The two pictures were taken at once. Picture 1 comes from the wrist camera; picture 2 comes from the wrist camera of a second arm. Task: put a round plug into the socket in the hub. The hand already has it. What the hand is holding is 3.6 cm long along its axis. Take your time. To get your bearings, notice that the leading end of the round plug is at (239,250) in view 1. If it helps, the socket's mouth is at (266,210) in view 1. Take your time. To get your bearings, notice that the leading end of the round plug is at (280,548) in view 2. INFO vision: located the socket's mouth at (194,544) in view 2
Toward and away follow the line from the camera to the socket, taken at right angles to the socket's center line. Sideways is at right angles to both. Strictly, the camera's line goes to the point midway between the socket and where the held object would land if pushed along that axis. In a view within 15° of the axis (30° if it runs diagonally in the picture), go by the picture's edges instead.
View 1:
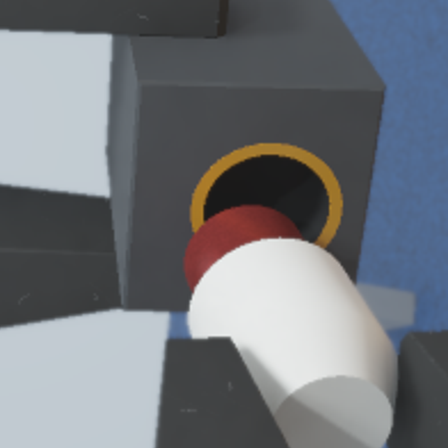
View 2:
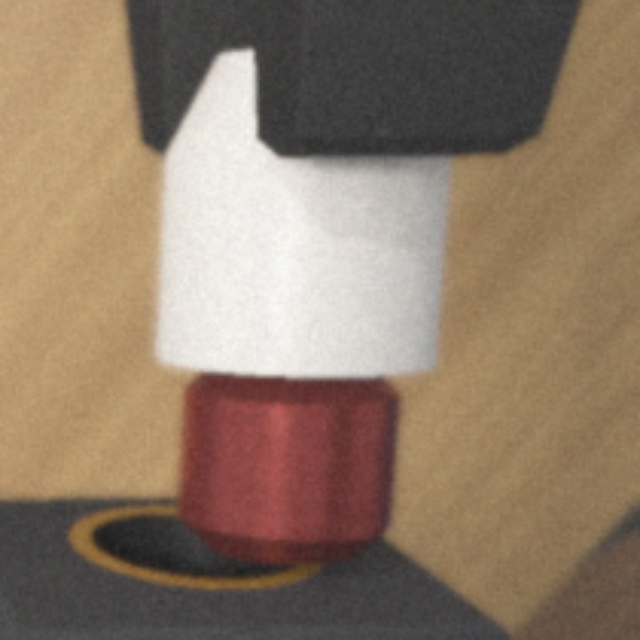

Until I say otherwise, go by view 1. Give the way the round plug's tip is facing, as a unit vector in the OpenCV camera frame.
[-0.06, -0.40, 0.91]
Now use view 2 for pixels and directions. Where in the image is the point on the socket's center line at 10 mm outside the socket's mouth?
(207,417)
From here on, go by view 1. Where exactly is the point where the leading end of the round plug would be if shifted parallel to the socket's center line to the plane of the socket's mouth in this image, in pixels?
(238,247)
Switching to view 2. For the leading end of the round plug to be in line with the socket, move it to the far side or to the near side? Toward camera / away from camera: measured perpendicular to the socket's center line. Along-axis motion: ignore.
Far side
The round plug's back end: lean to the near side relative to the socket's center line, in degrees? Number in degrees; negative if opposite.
-6
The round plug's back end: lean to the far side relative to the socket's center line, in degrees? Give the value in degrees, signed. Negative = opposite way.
6
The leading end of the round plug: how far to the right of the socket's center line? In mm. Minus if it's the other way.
6
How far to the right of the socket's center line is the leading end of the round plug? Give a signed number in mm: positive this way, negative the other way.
6
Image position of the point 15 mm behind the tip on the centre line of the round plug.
(292,346)
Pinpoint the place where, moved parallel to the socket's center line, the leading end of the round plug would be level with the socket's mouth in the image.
(279,557)
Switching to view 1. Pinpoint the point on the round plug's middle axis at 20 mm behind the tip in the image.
(285,339)
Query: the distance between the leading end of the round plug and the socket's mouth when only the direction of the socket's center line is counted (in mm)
1
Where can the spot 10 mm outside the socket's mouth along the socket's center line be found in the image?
(280,250)
